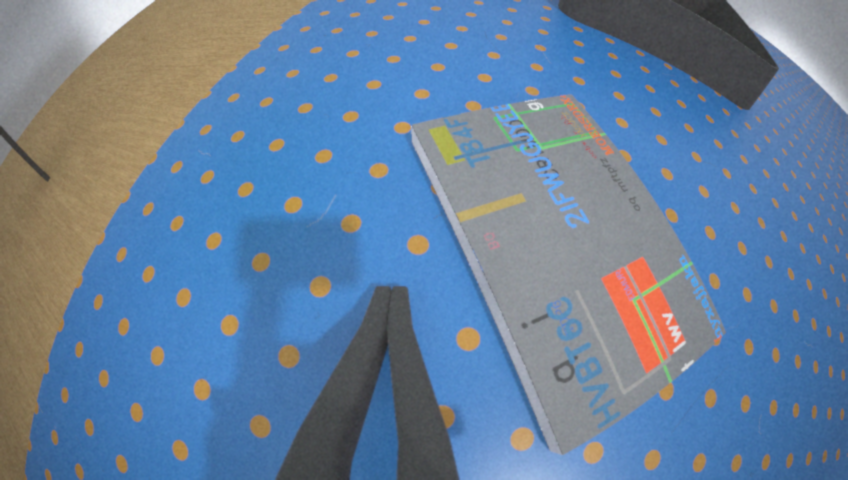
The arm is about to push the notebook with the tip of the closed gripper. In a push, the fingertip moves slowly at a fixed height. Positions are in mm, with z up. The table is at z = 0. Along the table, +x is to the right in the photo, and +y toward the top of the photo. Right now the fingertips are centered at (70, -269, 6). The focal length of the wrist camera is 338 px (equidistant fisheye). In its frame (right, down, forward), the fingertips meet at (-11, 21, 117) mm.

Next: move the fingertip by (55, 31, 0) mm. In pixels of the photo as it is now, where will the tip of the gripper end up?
(533, 223)

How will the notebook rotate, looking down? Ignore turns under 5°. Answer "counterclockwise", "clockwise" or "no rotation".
clockwise
